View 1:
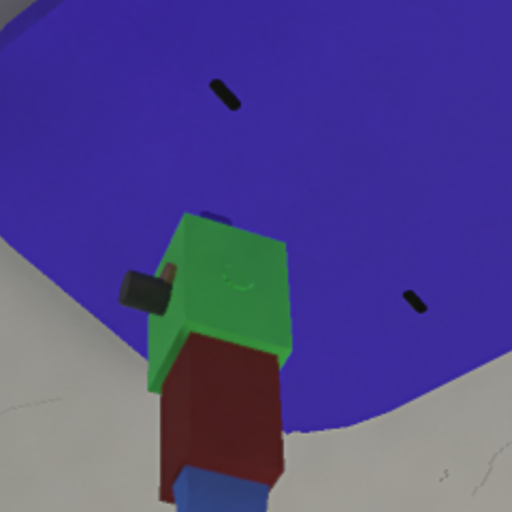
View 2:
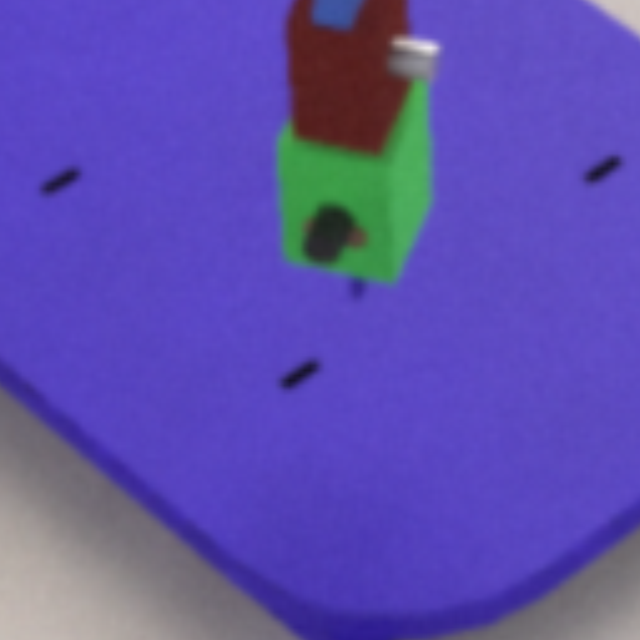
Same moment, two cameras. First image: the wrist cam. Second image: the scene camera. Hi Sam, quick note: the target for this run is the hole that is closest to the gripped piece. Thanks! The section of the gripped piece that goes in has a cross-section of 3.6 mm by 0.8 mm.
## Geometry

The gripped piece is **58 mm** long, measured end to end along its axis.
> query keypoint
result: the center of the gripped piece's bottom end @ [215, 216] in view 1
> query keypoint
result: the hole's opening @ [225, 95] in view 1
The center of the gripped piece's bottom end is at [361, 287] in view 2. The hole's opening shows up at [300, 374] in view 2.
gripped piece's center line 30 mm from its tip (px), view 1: [220, 458]
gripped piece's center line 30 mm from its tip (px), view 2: [347, 22]
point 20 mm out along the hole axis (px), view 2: [288, 207]
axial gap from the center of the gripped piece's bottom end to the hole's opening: 11 mm
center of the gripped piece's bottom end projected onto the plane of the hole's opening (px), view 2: [366, 379]
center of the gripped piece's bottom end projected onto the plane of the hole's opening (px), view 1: [213, 142]
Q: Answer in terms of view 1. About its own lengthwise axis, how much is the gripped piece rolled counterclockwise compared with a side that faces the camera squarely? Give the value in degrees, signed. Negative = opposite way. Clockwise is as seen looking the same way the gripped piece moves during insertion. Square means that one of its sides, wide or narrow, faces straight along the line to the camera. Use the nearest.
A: -23
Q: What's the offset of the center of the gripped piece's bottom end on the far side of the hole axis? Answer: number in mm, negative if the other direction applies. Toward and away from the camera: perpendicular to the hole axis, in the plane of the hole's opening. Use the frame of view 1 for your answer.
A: +5
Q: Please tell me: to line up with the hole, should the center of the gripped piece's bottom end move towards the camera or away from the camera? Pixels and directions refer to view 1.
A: towards
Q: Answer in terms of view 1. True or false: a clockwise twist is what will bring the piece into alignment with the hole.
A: True
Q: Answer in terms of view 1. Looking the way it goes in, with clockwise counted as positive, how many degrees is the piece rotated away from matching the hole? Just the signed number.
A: -30
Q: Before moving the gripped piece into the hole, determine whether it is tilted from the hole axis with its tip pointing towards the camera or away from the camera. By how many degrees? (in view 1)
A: 0°
